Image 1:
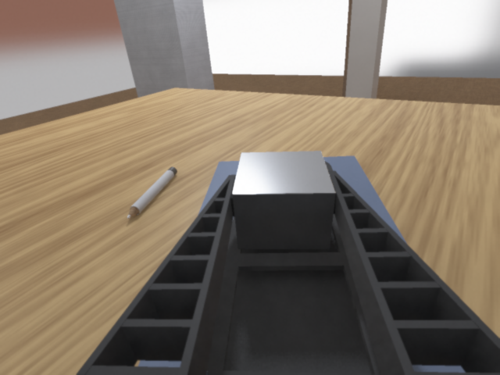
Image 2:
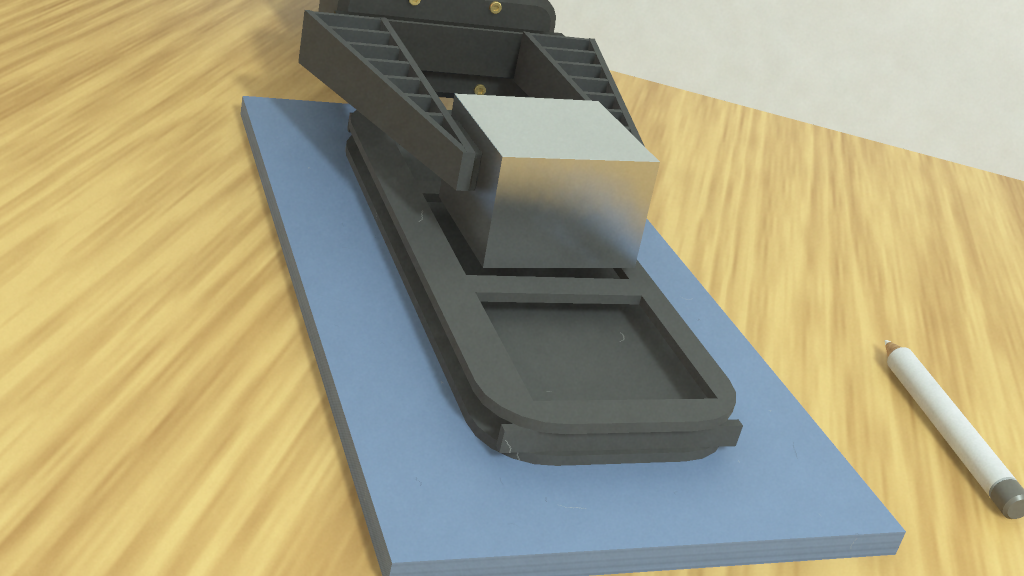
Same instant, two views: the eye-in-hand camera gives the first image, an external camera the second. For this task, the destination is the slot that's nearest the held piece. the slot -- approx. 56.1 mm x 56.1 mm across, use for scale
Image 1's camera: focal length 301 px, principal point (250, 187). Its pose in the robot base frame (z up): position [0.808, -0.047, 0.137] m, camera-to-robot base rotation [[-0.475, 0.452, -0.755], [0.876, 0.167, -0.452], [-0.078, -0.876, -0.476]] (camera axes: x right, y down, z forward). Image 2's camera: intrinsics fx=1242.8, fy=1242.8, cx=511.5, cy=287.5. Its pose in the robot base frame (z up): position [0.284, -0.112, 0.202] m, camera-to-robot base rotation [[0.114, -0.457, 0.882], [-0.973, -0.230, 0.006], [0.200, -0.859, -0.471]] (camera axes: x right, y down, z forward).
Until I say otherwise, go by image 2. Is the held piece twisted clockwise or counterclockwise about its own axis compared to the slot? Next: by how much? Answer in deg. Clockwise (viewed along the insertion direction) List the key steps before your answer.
Across its leading end, its midline runs from (459, 230) to (604, 232)
Matched to the slot, that would run from (459, 230) to (605, 232)
So it's rolled about 0°
Final answer: 0 degrees

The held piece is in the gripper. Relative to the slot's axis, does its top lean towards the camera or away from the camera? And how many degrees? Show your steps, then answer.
If it were straight, the held piece would be seen about 65° from end-on
It's seen about 66° from end-on
Its top leans 66 - 65 = 1° away from the camera, so its leading end points towards the camera
Final answer: Away, 1 degree

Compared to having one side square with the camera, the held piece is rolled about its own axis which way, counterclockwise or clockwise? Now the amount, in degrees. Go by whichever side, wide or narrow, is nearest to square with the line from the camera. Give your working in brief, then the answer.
Across its leading end, its midline runs from (459, 230) to (604, 232)
Square to the camera, that would run from (457, 216) to (610, 246)
So it's rolled about 24° counterclockwise
Final answer: Counterclockwise, 24 degrees

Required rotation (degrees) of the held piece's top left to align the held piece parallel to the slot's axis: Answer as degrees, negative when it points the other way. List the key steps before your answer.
Leading end at (533, 231)
30 mm back along its center line: (549, 148)
If it were straight, that would be at (553, 149)
The difference has a component of 3.4 px left
At about 3.09 px/mm, that's 3.4 / 3.09 = 1.1 mm
Its top leans asin(1.1 / 30) = 2° that way, so its leading end points right
Final answer: -2

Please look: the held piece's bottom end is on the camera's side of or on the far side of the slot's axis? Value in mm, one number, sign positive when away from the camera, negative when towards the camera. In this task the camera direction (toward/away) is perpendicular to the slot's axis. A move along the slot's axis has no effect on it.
+1.2
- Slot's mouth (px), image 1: (287, 223)
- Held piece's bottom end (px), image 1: (281, 221)
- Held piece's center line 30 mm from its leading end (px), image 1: (281, 181)
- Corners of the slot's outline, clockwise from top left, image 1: (247, 202), (325, 200), (340, 252), (240, 253)
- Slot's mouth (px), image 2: (522, 234)
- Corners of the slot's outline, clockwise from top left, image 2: (422, 193), (571, 200), (629, 279), (465, 274)
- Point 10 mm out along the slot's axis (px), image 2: (528, 208)
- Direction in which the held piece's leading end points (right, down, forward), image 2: [-0.17, 0.87, 0.46]
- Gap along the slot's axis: 1.6 mm
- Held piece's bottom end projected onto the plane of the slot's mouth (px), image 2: (532, 235)
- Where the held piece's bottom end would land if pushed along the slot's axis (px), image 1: (281, 223)

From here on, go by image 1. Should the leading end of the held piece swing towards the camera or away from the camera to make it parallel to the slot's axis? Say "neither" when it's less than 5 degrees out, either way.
neither

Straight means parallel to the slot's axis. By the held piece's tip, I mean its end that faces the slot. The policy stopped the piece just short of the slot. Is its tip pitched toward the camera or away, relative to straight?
Its tip is pitched away from the camera.
